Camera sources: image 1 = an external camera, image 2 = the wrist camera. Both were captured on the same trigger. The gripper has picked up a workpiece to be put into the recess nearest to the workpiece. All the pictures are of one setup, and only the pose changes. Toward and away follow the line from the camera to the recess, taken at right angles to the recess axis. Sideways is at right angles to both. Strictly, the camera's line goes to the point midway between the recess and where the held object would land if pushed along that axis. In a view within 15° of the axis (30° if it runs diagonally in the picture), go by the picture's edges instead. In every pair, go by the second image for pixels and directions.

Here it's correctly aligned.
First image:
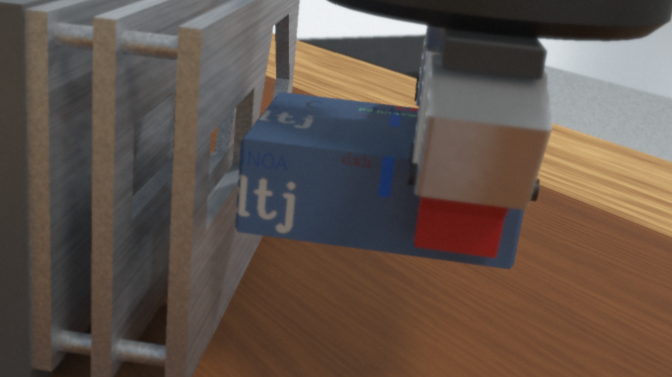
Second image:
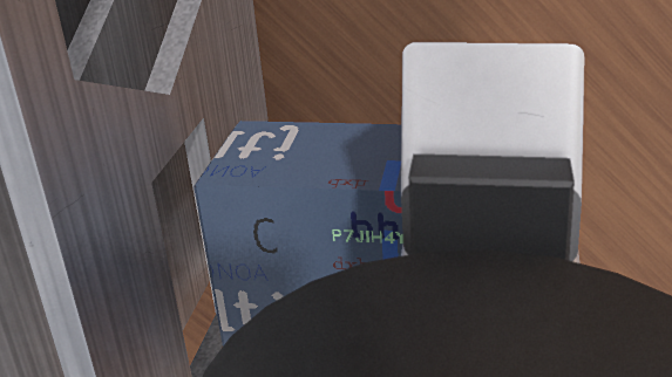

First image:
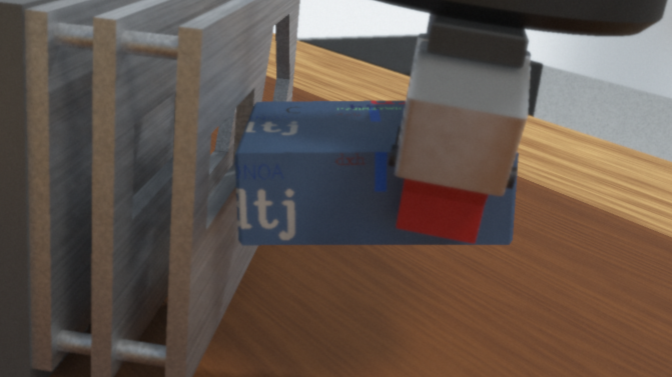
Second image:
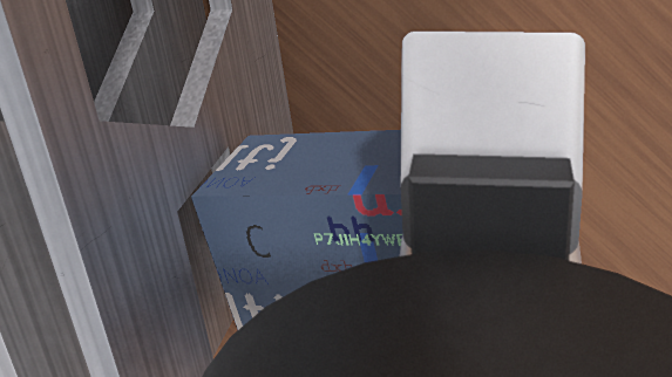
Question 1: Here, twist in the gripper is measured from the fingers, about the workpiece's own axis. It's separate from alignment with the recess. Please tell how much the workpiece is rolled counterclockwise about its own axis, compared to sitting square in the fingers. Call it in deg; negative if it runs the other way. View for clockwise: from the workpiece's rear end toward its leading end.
+1
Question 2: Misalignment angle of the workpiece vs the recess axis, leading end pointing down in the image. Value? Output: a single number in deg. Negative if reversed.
+1
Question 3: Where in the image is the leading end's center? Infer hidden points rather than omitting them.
(251, 265)

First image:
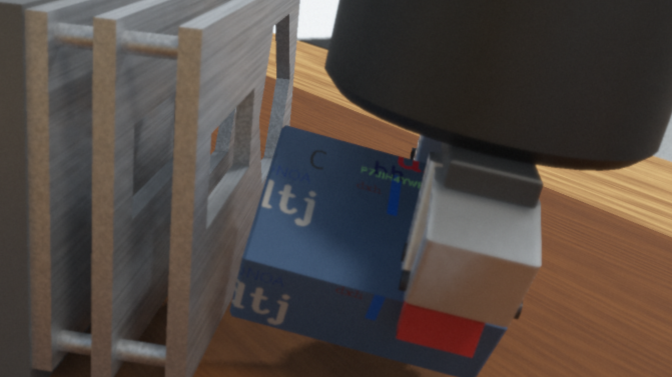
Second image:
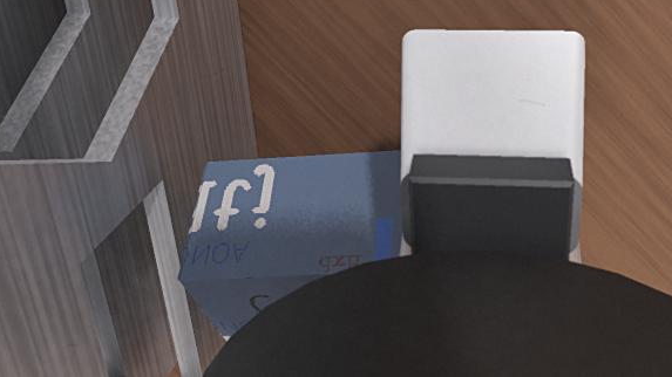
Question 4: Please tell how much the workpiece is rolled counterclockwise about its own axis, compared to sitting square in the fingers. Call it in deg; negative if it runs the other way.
+24
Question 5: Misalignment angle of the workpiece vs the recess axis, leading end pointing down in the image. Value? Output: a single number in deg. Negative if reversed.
+10
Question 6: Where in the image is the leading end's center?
(233, 283)

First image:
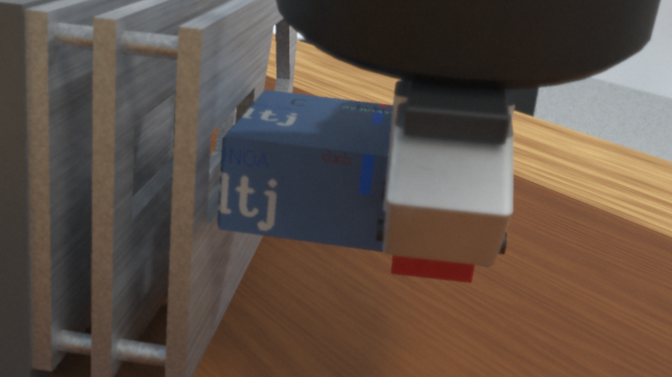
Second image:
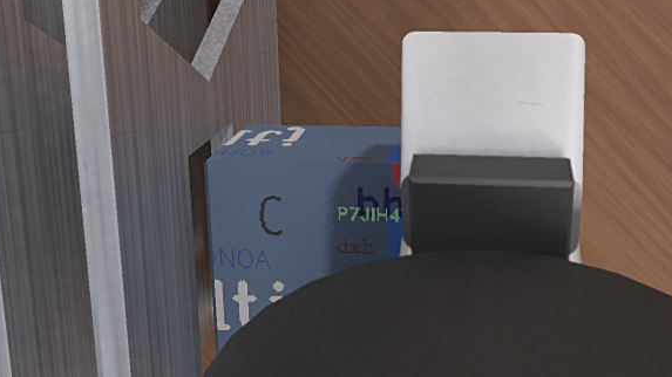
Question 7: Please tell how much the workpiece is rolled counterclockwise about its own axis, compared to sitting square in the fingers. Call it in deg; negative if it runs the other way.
-13
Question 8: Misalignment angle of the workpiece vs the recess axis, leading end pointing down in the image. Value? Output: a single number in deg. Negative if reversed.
0
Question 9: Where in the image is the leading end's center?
(231, 264)
